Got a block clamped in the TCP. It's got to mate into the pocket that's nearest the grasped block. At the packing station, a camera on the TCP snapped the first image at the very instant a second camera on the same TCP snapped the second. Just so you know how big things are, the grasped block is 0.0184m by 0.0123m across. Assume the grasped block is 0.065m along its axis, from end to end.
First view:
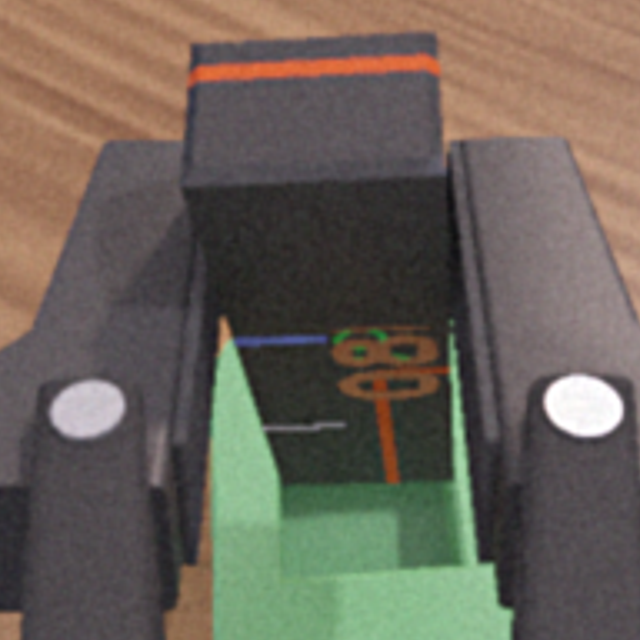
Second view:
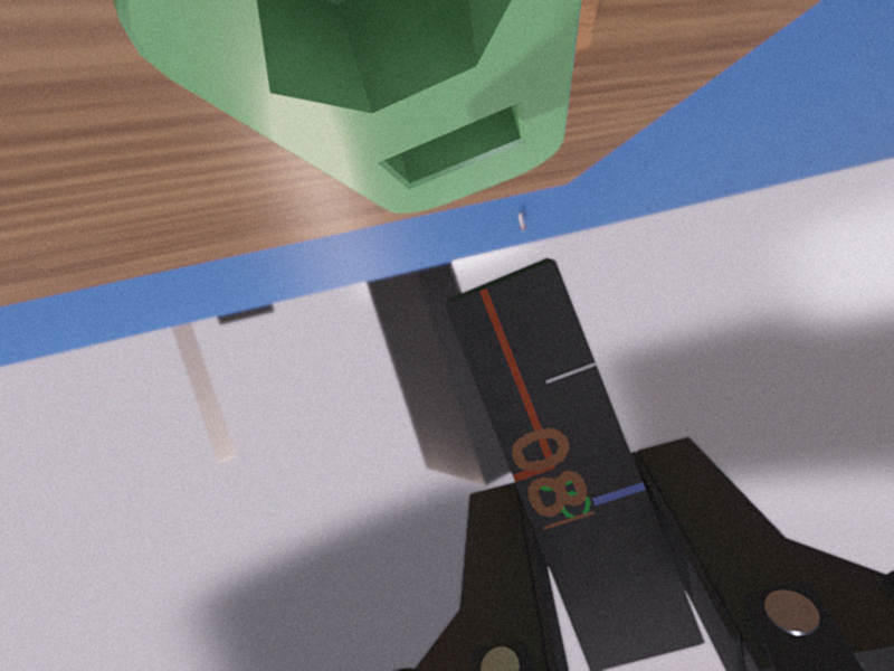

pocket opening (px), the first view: (366, 505)
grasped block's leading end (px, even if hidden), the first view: (367, 429)
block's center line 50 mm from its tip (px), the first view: (329, 204)
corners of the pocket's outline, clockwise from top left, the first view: (275, 449), (446, 437), (462, 564), (281, 577)
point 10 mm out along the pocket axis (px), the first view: (367, 476)
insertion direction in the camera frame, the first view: [0.02, 0.62, 0.78]
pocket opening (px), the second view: (457, 151)
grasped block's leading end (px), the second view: (498, 280)
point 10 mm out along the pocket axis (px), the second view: (475, 210)
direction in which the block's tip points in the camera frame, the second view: [-0.37, -0.93, -0.02]
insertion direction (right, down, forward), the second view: [-0.31, -0.95, -0.04]
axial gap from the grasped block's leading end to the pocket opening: 22.1 mm
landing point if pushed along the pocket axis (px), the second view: (458, 153)
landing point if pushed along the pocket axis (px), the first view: (365, 496)
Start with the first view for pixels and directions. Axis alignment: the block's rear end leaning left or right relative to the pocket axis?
left
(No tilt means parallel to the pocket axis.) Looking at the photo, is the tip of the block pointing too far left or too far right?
It's pointing too far right.
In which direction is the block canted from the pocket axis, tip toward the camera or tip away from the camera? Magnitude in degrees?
away, 1°
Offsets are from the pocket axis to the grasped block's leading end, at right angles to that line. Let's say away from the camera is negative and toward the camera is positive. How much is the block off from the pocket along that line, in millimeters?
-1.0 mm
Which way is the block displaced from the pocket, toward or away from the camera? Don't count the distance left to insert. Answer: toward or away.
away
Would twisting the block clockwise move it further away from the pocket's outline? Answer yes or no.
Yes
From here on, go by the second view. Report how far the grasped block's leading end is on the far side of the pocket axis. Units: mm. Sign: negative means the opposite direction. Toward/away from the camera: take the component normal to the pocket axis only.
1.0
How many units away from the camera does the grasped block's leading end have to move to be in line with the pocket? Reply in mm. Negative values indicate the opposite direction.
-1.0
